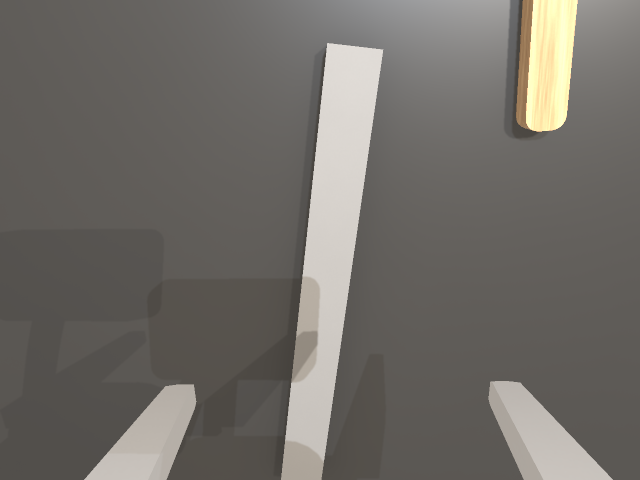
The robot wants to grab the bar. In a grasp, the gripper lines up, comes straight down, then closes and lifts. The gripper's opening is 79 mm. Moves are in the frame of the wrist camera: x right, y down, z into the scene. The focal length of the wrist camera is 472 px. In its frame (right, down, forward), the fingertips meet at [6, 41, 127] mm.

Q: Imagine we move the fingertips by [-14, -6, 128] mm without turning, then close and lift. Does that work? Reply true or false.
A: true

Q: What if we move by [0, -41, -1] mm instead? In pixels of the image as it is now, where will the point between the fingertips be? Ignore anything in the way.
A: [340, 239]

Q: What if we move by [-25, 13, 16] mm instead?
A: [257, 417]

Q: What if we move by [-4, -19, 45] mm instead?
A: [324, 299]

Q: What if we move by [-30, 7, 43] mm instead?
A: [252, 372]
